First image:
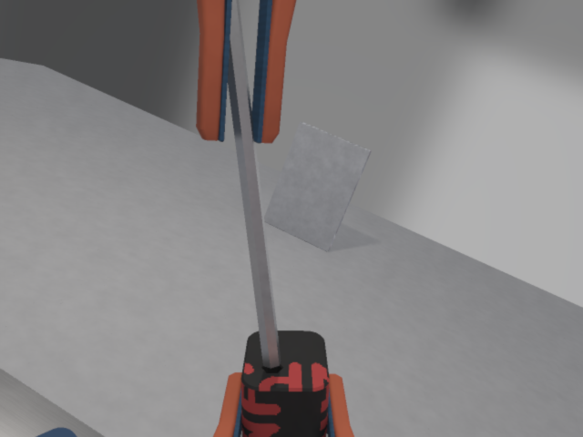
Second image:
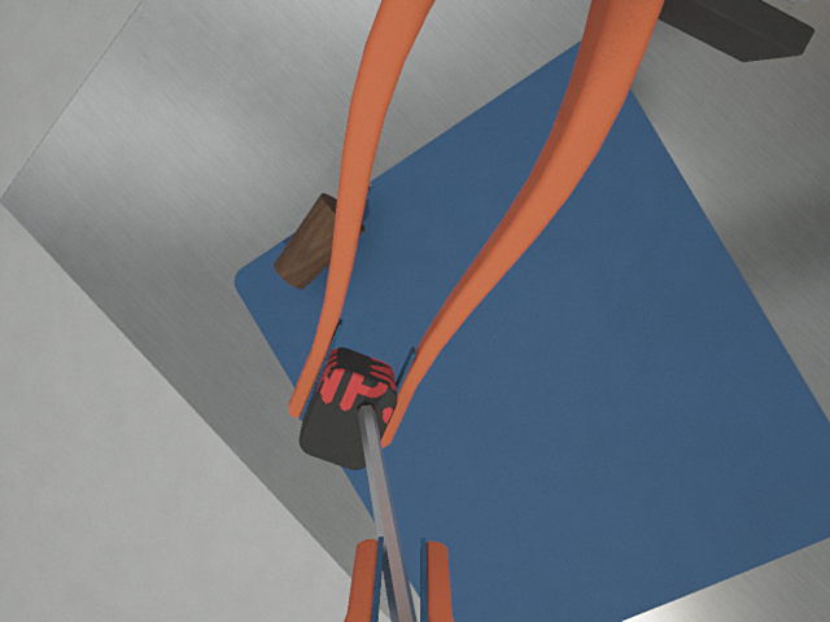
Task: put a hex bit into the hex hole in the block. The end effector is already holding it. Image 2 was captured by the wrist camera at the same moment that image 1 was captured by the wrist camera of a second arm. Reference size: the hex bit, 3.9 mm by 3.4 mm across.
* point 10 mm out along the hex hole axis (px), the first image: [272, 324]
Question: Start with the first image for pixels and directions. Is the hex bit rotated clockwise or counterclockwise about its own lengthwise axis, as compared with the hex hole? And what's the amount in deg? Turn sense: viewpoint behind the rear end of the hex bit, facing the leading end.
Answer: 22° counterclockwise
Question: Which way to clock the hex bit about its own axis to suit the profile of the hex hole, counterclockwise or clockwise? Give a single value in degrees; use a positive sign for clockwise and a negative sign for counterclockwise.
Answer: 22
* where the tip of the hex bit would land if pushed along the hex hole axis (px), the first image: [272, 367]
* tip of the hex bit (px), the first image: [272, 364]
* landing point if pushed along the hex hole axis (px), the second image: [366, 410]
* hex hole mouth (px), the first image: [272, 367]
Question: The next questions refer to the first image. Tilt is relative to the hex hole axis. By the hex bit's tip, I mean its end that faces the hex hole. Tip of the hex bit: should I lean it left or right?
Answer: Left.
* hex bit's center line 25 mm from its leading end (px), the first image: [258, 249]
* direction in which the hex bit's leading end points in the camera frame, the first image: [0.10, 0.97, 0.22]
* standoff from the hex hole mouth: 0.7 mm
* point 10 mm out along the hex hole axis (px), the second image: [366, 428]
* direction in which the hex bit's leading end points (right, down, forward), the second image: [-0.16, -0.38, 0.91]
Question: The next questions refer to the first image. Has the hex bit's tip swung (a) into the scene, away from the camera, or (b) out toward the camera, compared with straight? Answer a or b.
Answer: b
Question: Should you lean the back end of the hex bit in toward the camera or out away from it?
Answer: toward
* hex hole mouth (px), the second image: [366, 409]
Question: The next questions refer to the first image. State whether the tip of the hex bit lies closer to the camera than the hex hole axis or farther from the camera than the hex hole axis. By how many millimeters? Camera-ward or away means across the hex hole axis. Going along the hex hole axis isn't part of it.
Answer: 0.1 mm farther
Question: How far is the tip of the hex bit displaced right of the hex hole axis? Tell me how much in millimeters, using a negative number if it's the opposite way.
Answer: 0.0
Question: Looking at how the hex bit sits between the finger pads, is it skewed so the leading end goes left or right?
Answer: right
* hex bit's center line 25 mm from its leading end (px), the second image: [378, 476]
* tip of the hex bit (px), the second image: [366, 411]
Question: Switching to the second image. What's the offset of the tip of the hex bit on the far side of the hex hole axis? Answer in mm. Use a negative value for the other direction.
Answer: 0.1
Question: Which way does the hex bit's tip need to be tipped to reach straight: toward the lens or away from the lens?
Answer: Away from the lens, by 7°.
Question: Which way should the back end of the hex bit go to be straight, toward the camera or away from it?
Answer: Toward the camera, by 7°.
